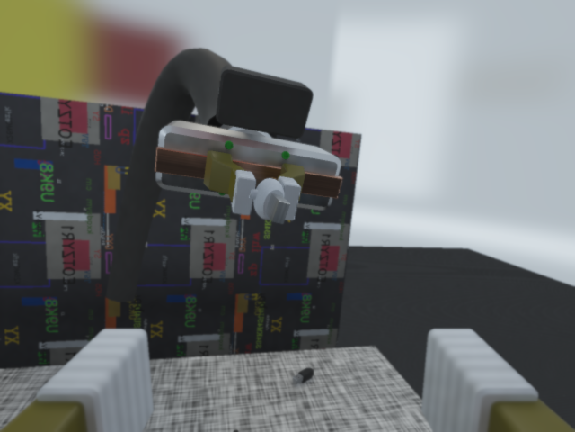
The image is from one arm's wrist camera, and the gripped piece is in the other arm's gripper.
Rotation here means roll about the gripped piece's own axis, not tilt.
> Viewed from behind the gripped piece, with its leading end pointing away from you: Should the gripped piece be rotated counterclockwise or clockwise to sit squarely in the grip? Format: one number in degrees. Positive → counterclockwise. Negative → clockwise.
-9
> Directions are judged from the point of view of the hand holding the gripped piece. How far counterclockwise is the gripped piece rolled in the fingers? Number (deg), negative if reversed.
+9
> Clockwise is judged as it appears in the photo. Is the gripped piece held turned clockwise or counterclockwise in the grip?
Clockwise
